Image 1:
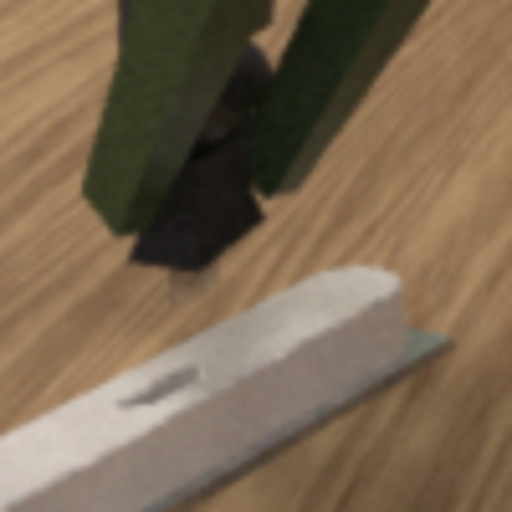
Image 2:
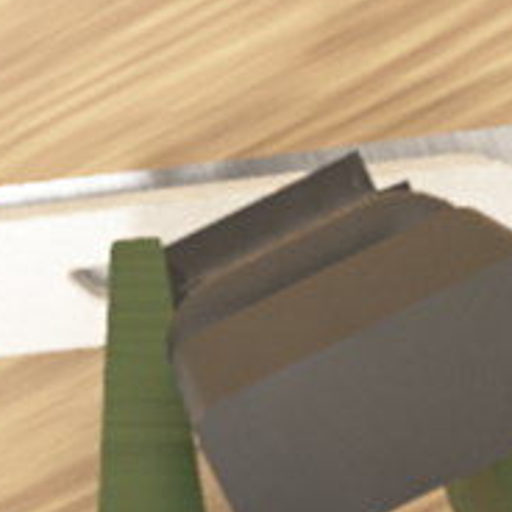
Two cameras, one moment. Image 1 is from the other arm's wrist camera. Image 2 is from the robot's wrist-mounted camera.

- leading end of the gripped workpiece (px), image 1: x=198, y=290
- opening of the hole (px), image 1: x=167, y=385
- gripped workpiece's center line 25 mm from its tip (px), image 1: x=199, y=140
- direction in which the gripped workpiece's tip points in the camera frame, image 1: [-0.01, 0.93, 0.38]
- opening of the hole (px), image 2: x=138, y=280
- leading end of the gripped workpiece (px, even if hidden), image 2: x=257, y=230
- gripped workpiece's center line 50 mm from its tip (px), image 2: x=382, y=376
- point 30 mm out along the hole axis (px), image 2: x=143, y=338
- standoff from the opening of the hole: 9.0 mm
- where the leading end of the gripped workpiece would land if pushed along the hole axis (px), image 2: x=249, y=218
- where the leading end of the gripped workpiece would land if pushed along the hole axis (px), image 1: x=204, y=342
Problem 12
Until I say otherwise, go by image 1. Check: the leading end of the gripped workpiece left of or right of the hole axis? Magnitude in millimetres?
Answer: right, 6.8 mm
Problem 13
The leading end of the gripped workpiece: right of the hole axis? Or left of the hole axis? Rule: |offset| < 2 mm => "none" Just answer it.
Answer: right
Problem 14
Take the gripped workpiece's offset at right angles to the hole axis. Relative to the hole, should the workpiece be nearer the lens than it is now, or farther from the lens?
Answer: Nearer
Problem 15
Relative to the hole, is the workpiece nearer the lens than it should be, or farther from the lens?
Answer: Farther
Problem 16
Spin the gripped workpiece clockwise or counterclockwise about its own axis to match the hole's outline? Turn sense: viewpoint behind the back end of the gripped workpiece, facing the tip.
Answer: clockwise
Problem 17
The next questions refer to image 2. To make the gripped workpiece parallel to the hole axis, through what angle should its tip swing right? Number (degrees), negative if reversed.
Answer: 5
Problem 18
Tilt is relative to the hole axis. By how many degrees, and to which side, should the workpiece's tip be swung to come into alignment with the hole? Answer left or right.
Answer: 5 degrees, right
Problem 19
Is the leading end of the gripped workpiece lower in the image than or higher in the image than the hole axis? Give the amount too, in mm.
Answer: higher, 8.6 mm
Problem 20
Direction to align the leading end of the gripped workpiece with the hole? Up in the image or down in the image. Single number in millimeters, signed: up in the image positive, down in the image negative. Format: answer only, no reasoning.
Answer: -8.6
